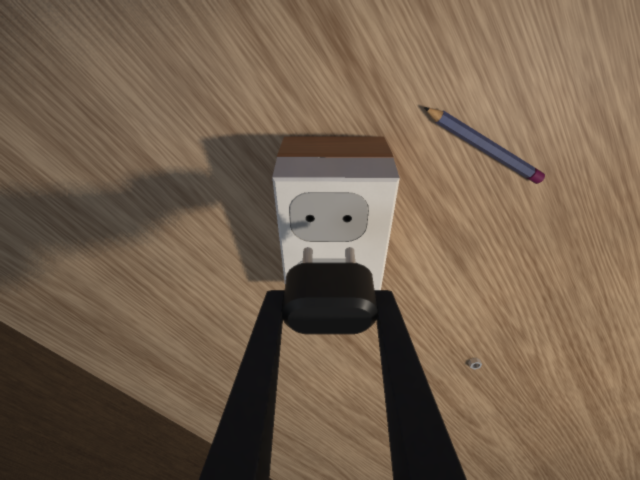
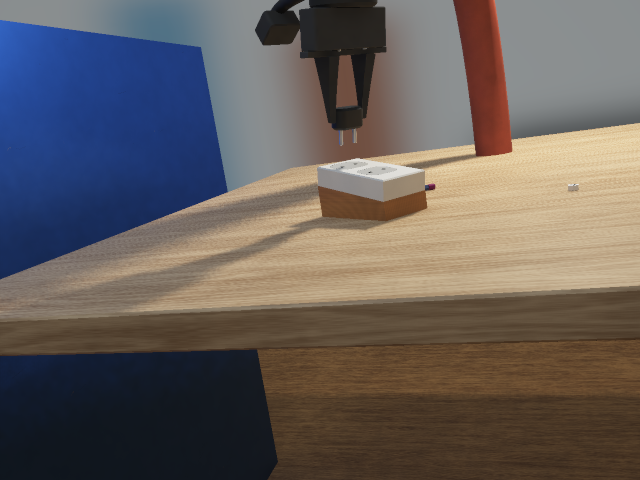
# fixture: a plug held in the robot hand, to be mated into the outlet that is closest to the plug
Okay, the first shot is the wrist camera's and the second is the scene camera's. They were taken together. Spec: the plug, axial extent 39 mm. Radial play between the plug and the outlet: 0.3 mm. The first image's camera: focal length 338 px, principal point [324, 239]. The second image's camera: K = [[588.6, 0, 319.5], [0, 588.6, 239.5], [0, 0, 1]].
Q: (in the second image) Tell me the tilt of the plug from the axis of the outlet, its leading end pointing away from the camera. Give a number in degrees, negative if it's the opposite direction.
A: 0
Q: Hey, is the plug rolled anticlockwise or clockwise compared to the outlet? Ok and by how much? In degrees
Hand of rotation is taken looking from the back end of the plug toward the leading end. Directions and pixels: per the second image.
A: 0°
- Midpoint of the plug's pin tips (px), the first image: [328, 249]
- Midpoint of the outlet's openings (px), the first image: [328, 218]
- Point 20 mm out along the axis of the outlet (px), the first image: [328, 244]
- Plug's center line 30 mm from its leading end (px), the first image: [329, 302]
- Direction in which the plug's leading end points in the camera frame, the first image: [0.00, -0.66, 0.75]
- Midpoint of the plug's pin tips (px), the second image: [348, 143]
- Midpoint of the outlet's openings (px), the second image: [349, 165]
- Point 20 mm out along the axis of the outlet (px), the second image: [348, 147]
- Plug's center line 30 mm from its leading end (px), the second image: [346, 115]
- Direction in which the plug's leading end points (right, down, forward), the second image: [0.05, 0.95, 0.32]
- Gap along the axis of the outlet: 23.6 mm
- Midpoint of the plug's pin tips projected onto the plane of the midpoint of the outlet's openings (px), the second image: [348, 165]
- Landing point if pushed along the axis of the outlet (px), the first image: [328, 218]
